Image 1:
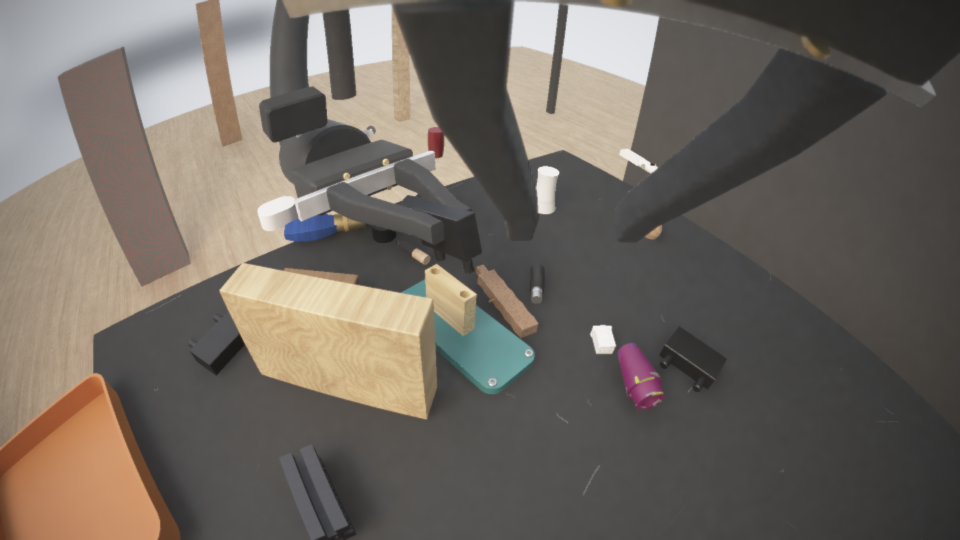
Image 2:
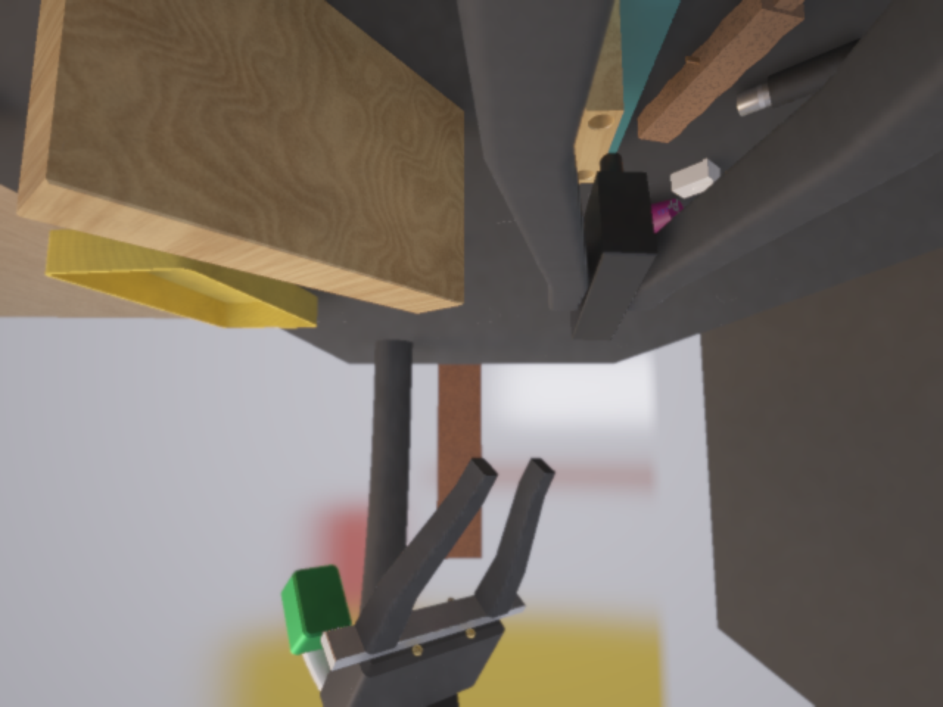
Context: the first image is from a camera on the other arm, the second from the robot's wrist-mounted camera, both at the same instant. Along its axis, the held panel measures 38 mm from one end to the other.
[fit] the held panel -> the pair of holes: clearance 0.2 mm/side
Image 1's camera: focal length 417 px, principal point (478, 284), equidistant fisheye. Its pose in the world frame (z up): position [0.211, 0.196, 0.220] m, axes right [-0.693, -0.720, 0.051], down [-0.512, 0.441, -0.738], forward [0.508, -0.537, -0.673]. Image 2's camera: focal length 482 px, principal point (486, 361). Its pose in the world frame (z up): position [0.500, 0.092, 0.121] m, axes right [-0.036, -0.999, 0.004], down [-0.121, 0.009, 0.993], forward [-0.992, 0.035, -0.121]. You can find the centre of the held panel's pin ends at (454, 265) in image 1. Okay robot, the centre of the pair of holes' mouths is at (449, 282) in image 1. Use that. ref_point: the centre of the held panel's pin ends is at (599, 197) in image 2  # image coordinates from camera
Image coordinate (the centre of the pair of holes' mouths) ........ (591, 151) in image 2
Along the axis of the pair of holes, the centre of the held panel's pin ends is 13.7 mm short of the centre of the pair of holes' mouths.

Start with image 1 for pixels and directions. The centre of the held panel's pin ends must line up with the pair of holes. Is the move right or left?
left

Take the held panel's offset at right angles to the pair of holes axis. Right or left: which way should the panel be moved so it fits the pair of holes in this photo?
left

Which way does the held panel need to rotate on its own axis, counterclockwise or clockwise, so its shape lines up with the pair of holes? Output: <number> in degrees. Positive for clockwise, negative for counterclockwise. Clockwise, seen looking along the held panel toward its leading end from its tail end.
-2

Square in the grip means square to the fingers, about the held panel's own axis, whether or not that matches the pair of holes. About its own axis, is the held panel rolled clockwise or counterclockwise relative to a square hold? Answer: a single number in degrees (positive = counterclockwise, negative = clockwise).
0

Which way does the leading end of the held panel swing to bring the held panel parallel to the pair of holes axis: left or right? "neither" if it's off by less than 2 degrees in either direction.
left

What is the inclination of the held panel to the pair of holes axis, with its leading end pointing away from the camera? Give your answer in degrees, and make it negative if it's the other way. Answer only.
-12
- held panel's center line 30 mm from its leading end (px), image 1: (444, 221)
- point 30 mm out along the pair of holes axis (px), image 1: (450, 244)
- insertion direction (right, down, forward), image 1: [-0.05, 0.74, 0.67]
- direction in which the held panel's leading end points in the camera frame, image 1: [0.17, 0.84, 0.51]
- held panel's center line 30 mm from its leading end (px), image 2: (605, 280)
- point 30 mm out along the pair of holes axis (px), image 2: (594, 246)
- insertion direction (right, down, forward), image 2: [0.00, -0.99, 0.12]
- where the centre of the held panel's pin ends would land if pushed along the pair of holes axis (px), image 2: (597, 154)
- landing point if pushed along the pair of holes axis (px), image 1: (454, 281)

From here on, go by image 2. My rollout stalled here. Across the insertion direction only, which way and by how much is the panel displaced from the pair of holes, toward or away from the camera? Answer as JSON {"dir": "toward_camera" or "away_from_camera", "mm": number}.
{"dir": "away_from_camera", "mm": 2}

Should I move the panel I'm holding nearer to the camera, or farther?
I should move it nearer.

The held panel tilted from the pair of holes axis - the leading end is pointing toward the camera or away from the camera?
away

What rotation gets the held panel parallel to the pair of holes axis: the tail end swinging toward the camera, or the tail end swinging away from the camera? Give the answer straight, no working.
away
